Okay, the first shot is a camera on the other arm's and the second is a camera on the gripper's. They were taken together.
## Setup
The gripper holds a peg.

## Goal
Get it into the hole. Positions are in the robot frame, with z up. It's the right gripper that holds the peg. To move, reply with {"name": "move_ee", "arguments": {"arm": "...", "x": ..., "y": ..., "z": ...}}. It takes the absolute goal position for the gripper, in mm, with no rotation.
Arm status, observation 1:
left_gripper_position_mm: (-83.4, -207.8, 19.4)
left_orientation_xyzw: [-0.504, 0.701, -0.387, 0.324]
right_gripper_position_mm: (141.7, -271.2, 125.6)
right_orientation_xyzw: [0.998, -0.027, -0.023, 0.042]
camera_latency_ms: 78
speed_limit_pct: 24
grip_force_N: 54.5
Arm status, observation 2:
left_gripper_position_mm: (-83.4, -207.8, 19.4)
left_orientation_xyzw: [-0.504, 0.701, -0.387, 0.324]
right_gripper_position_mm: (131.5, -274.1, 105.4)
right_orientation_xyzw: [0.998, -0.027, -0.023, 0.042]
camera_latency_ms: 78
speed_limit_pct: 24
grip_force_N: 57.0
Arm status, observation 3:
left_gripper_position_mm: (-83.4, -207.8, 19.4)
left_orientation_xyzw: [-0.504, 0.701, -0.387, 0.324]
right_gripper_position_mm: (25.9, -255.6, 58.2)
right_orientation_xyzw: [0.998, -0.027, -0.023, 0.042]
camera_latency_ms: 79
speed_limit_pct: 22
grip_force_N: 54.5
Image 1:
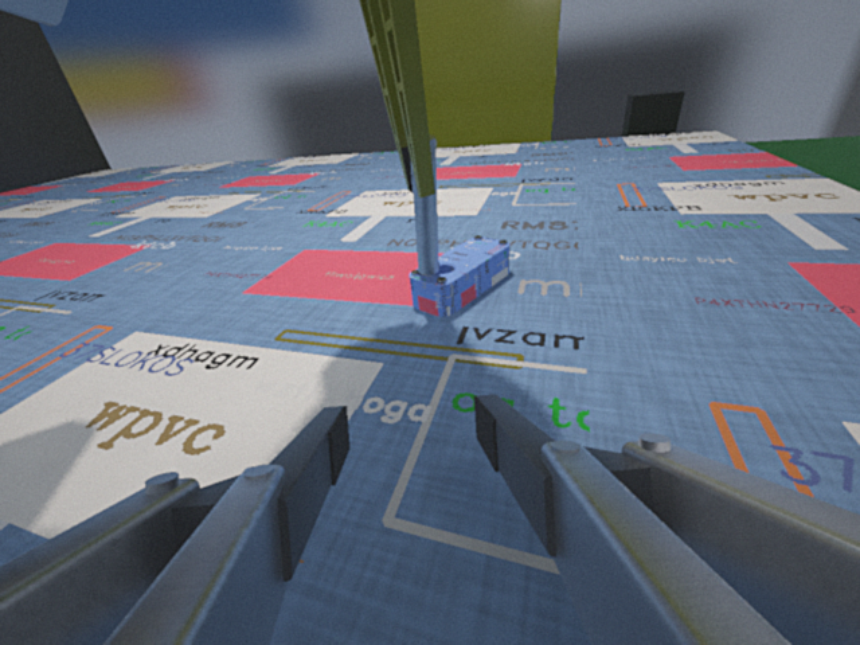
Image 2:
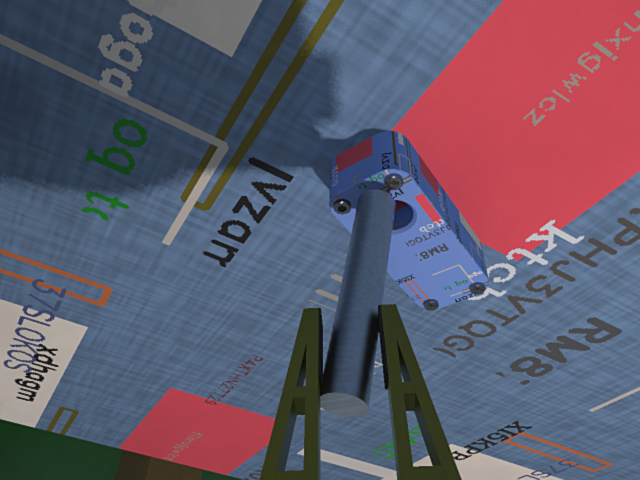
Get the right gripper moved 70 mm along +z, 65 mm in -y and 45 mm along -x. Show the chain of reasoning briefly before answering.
Now at (25.9, -255.6, 58.2)
Move by (-45.0, -65.0, 70.0)
x: 25.9 - 45.0 = -19.1
y: -255.6 - 65.0 = -320.6
z: 58.2 + 70.0 = 128.2
Answer: {"name": "move_ee", "arguments": {"arm": "right", "x": -19.1, "y": -320.6, "z": 128.2}}
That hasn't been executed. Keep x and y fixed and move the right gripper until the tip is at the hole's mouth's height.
{"name": "move_ee", "arguments": {"arm": "right", "x": 25.9, "y": -255.6, "z": 54.3}}
